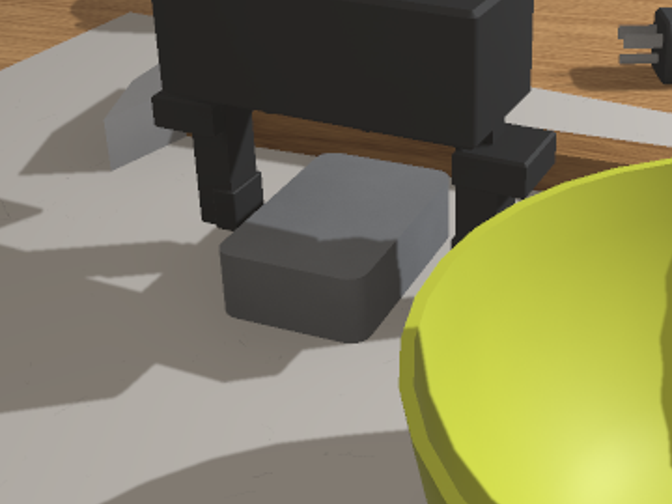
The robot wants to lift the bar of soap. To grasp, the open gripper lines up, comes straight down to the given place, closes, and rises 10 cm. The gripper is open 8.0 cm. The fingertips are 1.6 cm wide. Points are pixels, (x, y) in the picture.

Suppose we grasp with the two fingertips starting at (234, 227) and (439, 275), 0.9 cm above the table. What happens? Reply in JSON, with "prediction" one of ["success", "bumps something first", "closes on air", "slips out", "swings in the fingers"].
{"prediction": "success"}
